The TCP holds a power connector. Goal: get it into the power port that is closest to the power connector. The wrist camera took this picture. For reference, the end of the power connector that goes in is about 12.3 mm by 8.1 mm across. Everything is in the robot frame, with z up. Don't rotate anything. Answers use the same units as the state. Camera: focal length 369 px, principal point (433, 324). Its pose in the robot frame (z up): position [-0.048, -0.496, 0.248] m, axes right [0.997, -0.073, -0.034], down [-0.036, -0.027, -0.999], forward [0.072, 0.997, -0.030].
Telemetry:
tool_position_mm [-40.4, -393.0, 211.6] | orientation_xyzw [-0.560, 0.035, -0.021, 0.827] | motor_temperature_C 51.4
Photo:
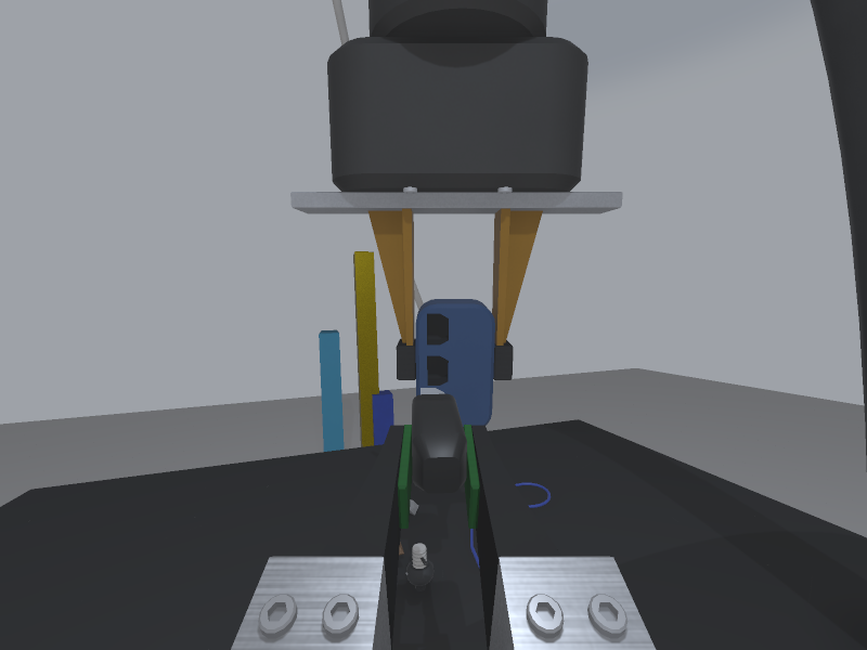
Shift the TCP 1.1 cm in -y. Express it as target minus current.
[0.0, -11.0, 0.0]
